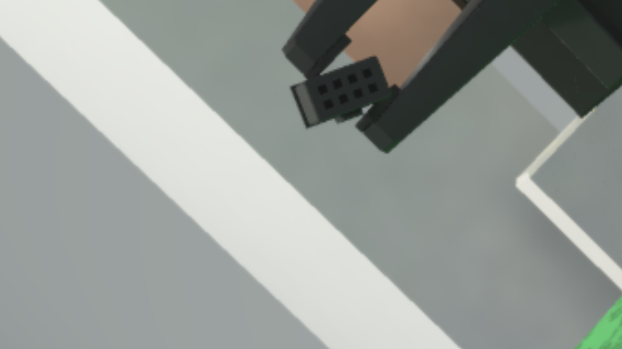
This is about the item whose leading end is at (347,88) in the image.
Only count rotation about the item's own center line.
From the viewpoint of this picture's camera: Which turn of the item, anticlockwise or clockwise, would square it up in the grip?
Anticlockwise
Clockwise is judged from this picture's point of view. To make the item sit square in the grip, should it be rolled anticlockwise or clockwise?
Anticlockwise
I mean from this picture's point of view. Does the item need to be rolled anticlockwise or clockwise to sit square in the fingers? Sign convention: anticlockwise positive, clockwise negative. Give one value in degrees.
24
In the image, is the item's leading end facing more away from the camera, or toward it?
Toward
